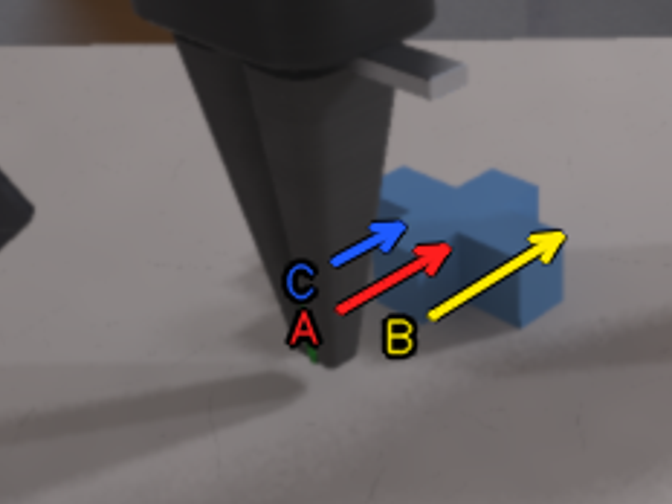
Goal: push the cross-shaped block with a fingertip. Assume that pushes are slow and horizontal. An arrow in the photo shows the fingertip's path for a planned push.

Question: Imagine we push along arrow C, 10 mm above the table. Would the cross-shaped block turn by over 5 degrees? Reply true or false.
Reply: true
